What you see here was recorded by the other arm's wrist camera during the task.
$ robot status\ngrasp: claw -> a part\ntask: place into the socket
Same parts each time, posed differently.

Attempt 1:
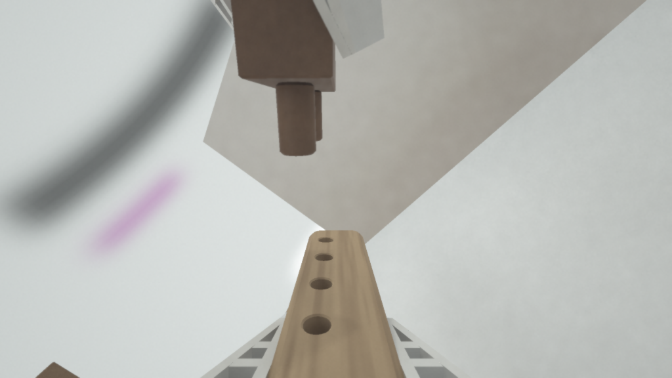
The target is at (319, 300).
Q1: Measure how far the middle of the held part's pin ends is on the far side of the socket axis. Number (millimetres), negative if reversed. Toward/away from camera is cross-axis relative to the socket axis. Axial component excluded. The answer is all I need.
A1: -13.7

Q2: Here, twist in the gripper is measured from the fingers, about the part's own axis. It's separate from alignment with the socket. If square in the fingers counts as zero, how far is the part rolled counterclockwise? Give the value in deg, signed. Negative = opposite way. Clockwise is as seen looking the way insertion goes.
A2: -25

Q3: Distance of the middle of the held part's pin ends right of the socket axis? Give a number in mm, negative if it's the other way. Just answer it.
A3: -3.6

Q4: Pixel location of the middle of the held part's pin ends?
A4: (304, 145)

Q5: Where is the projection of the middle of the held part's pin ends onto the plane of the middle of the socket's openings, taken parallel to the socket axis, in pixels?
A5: (308, 329)

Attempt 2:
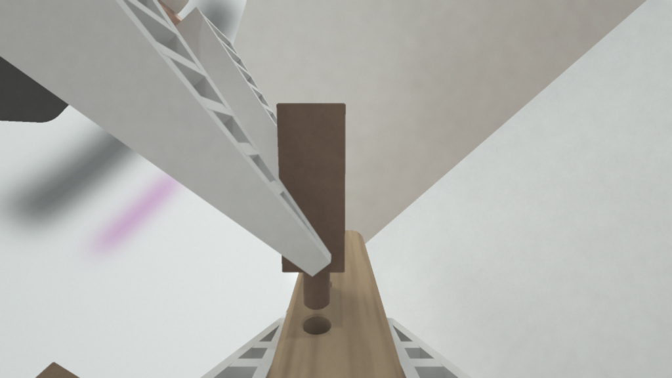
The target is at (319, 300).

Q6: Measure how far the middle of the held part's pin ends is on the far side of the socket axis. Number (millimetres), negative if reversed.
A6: 0.0

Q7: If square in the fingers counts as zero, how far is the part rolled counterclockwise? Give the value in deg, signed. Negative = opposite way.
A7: 0

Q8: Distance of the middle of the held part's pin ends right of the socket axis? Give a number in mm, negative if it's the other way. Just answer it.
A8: 0.0

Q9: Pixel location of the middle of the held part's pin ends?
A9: (319, 282)

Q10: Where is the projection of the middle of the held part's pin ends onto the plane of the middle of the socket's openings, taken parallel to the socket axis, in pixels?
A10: (319, 300)

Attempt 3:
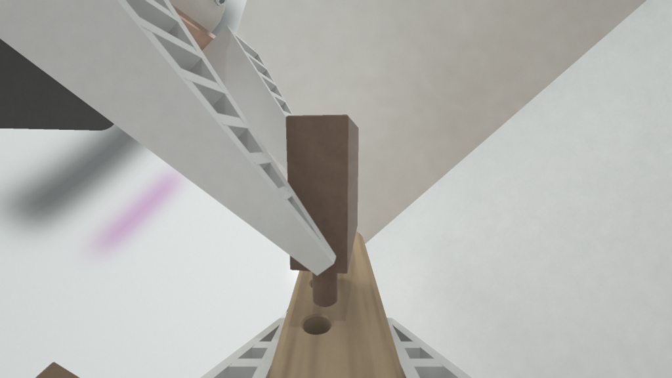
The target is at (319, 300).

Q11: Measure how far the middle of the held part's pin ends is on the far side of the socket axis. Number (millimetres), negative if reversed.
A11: 4.3

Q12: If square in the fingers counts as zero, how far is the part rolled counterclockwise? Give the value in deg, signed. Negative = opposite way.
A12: -1

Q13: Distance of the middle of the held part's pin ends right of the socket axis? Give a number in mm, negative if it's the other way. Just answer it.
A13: 4.0

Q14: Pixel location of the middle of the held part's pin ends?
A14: (331, 281)

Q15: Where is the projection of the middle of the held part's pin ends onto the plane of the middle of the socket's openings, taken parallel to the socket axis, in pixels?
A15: (331, 293)

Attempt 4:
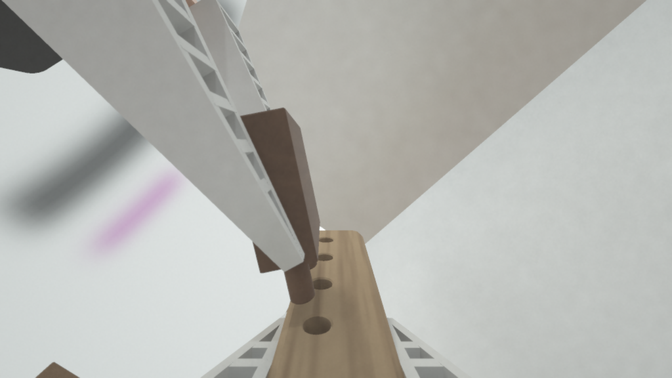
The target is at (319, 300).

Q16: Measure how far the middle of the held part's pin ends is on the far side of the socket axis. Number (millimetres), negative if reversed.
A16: 4.3

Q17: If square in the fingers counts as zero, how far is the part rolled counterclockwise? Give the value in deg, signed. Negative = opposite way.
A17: 0

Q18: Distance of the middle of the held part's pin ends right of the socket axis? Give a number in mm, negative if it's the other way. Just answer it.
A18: -4.5

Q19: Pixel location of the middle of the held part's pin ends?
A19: (305, 280)

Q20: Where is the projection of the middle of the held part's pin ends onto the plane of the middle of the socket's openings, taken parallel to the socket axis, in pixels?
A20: (306, 294)

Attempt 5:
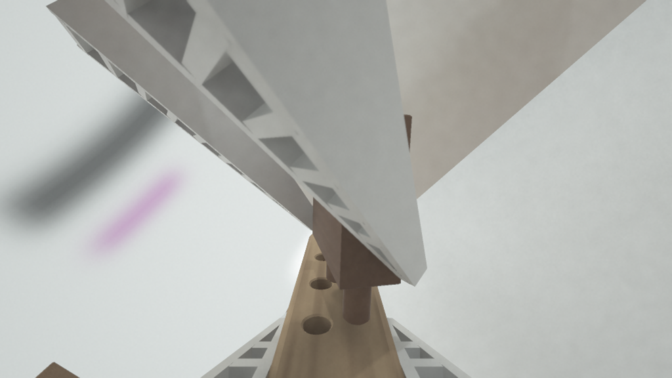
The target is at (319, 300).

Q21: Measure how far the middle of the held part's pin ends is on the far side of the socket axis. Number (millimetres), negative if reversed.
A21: -3.6

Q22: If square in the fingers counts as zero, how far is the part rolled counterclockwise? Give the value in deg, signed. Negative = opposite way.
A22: -20

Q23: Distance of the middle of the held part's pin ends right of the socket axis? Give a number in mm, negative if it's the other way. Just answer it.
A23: 8.3

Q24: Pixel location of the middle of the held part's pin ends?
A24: (345, 295)

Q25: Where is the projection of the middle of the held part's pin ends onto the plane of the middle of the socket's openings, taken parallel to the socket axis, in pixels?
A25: (345, 306)

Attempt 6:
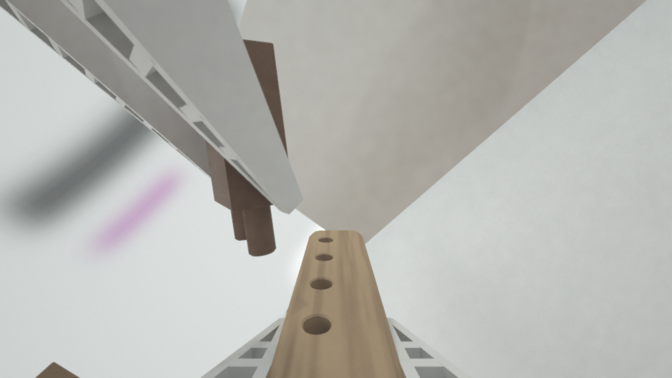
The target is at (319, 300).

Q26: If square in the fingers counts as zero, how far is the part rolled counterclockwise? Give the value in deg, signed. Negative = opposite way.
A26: -10

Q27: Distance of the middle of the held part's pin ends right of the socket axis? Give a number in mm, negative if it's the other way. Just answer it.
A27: -20.5

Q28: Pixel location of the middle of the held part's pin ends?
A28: (253, 244)

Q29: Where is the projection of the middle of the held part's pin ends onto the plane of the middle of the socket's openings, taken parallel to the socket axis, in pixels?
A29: (256, 301)

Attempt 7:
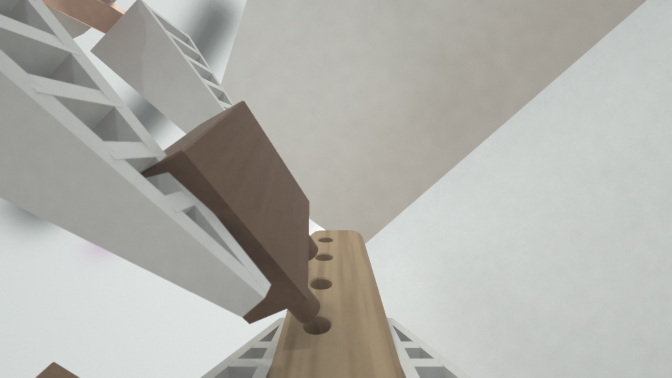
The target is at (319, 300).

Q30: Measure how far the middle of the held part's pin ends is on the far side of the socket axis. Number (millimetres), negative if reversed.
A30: -2.2

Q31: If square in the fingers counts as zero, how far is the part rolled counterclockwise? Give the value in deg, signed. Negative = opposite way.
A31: -5

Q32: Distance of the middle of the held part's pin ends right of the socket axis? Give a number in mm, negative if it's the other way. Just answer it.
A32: -3.1

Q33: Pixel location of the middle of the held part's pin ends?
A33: (309, 279)

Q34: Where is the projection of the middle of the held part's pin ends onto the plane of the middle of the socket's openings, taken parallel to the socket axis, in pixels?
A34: (310, 305)

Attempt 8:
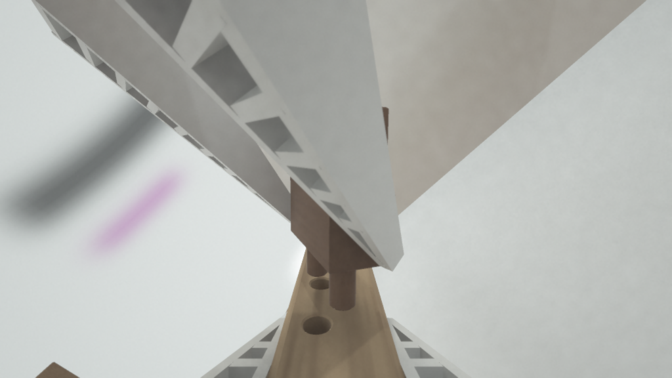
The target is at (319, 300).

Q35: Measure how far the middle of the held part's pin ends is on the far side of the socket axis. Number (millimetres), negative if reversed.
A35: -1.4

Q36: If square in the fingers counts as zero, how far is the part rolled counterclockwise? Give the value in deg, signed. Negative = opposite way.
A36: -16

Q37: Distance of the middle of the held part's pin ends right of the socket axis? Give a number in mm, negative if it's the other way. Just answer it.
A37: 2.9

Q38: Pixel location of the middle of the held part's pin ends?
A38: (328, 287)

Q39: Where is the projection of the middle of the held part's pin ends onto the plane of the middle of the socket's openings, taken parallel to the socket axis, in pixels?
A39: (328, 302)
